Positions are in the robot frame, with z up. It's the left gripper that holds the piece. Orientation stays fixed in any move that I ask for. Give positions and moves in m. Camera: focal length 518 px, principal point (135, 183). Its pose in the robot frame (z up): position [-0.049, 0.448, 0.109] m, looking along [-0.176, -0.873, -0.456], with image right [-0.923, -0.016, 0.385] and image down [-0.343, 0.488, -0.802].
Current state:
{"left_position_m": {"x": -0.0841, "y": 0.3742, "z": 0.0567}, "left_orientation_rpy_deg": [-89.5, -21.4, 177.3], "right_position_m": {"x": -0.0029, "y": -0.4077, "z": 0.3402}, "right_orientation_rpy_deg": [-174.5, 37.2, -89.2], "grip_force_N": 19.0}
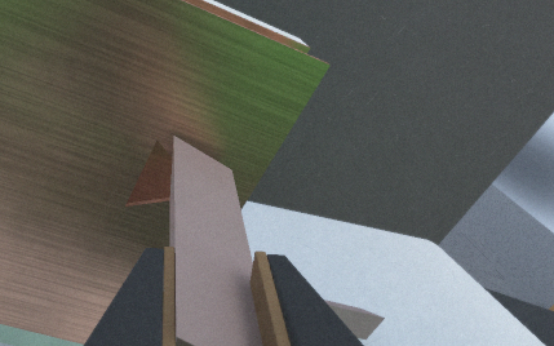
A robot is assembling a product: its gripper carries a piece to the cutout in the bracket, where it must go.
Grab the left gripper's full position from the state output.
{"x": -0.0841, "y": 0.3742, "z": 0.0567}
